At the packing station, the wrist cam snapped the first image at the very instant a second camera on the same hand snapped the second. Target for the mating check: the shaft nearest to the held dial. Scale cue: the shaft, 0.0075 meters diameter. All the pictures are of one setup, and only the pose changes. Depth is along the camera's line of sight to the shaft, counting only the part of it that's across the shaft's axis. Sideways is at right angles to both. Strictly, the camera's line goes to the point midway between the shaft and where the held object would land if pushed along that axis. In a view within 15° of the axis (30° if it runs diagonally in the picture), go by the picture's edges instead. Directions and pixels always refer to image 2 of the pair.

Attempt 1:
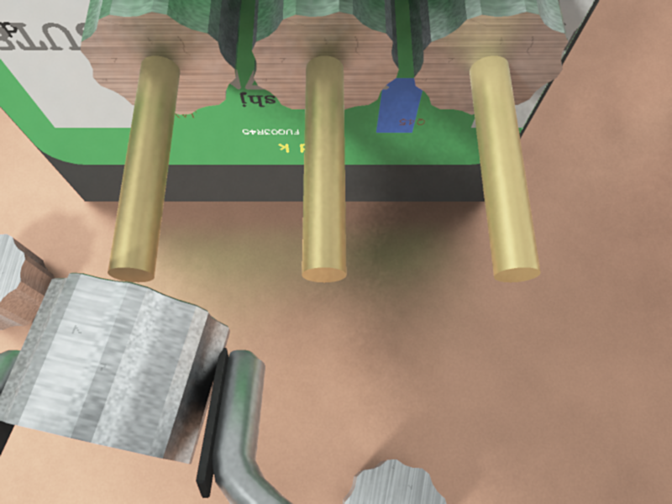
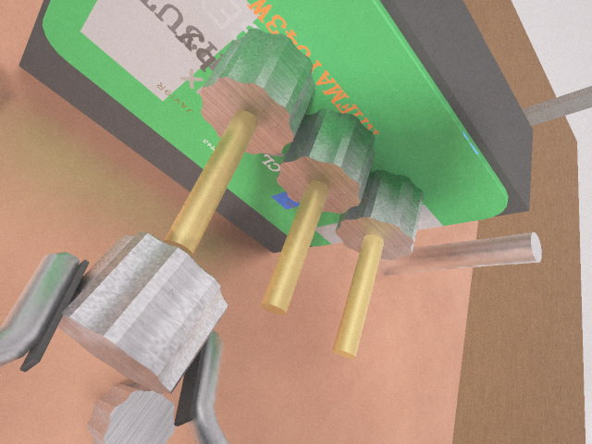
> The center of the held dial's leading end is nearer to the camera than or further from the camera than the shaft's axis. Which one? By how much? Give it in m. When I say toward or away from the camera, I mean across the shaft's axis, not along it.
Further, 0.0017 m
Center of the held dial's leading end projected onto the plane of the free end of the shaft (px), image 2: (185, 254)

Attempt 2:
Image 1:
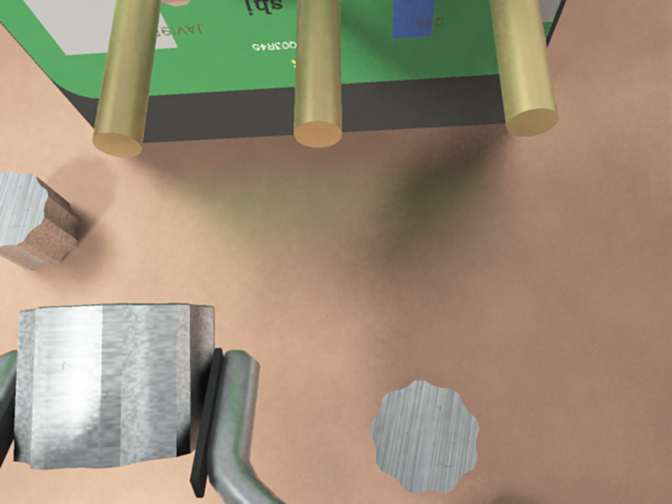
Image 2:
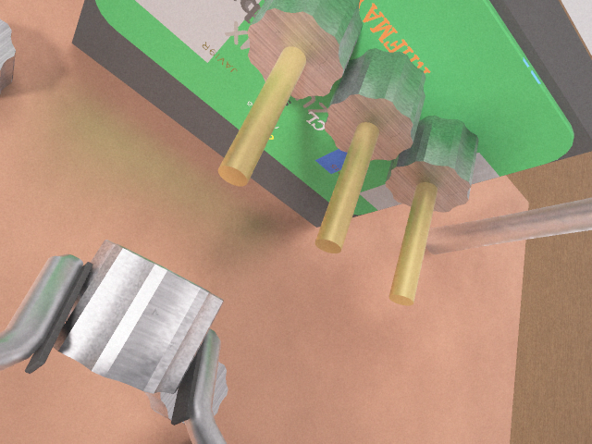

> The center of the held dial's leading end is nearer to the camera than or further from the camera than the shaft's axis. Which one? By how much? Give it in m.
Further, 0.0094 m
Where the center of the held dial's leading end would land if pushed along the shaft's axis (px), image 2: (212, 186)

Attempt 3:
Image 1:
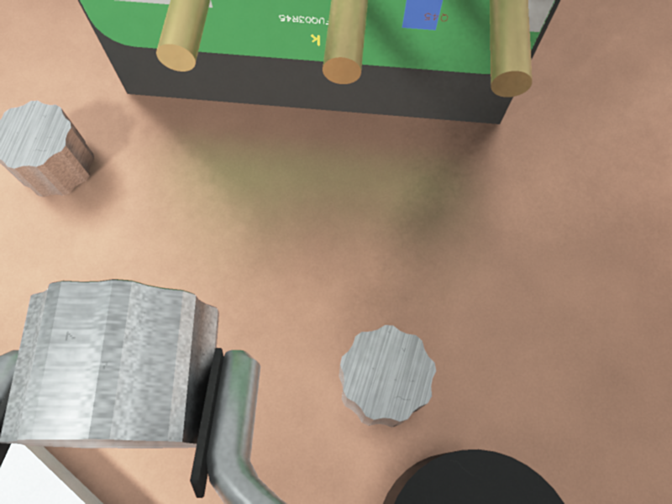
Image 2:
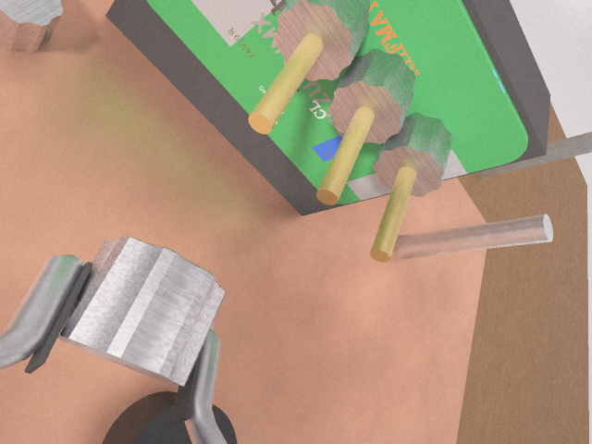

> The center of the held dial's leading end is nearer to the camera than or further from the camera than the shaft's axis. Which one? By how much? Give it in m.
Further, 0.0031 m
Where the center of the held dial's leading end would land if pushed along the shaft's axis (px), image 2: (258, 131)
